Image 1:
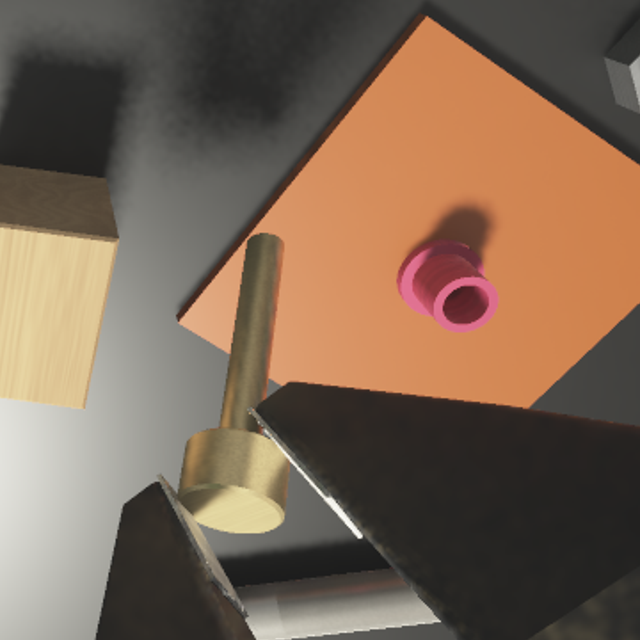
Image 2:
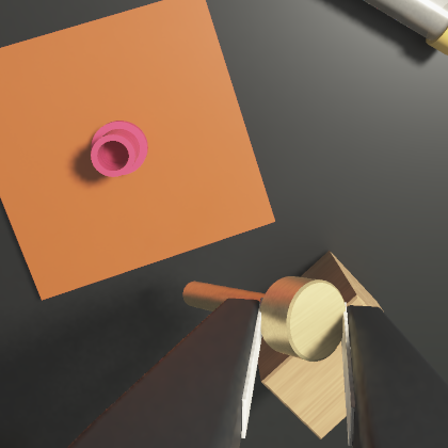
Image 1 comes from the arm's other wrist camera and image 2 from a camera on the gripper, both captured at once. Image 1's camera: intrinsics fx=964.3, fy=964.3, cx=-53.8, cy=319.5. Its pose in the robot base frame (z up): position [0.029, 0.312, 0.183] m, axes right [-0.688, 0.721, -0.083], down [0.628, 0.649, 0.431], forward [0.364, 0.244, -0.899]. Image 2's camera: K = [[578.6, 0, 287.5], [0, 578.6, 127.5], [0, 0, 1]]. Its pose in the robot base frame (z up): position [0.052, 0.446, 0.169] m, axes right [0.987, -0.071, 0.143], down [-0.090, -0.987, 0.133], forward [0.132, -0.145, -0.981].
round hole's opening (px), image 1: [465, 305]
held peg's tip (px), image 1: [265, 245]
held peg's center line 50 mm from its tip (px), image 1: [229, 509]
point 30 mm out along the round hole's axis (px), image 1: [544, 386]
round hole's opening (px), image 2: [113, 155]
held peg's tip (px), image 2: [193, 293]
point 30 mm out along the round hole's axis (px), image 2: [90, 182]
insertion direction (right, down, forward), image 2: [-0.14, -0.13, 0.98]
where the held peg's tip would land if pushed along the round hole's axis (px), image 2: [194, 283]
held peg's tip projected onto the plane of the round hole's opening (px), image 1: [257, 231]
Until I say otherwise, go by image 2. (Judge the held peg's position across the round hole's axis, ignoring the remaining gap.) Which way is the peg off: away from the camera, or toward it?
away
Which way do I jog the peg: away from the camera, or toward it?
toward
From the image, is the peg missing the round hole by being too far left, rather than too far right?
No
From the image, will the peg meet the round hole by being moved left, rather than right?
Yes
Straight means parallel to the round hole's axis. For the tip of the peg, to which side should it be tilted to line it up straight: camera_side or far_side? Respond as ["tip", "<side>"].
["tip", "camera_side"]
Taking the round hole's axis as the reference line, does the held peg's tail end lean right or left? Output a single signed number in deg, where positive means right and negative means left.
24
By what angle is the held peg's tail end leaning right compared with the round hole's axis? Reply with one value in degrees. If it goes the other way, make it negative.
24
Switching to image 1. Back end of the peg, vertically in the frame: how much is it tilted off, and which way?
30°, down
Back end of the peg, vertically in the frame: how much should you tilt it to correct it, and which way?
30°, up
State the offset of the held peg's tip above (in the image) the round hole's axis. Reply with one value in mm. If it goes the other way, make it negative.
13.0
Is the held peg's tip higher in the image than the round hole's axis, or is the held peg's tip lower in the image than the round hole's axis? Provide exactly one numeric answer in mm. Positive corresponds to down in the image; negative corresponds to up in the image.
-13.0
